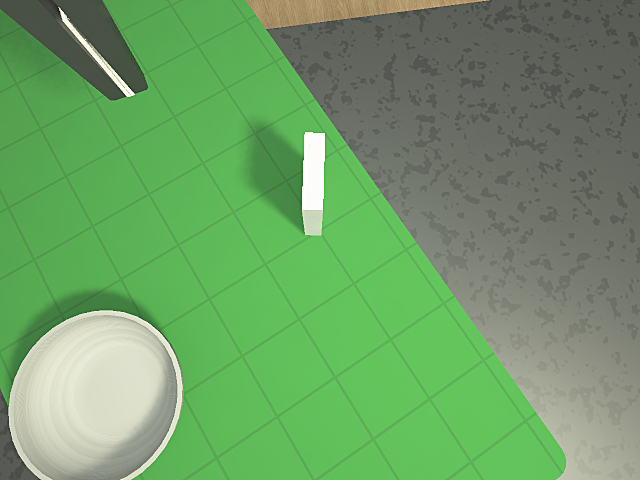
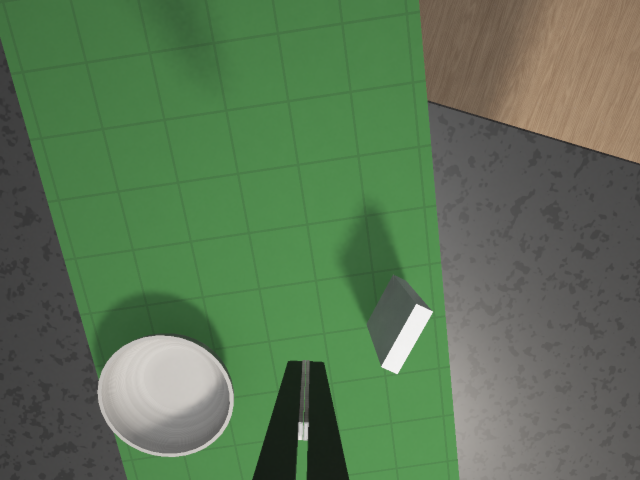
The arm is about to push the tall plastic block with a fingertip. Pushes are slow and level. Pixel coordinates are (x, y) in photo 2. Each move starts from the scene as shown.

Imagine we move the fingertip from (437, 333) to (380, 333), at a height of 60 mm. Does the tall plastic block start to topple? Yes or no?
Yes

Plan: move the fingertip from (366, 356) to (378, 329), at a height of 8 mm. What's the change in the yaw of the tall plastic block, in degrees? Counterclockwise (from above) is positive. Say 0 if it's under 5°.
0
